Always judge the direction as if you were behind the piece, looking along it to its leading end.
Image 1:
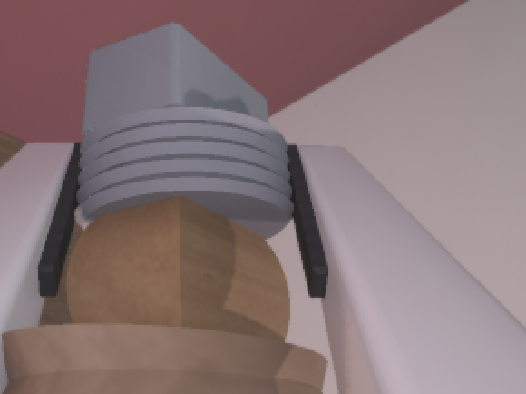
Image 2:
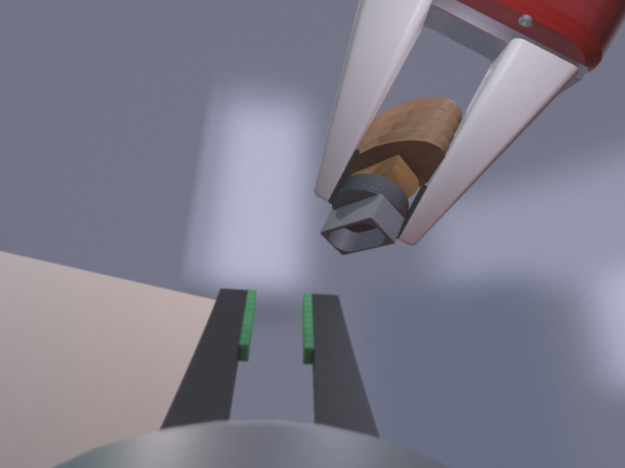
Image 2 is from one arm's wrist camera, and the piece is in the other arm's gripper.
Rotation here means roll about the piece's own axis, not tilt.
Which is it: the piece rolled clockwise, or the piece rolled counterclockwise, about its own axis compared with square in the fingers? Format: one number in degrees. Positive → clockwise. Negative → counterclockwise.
-32
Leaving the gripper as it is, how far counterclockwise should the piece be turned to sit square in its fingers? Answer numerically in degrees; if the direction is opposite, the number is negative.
-32
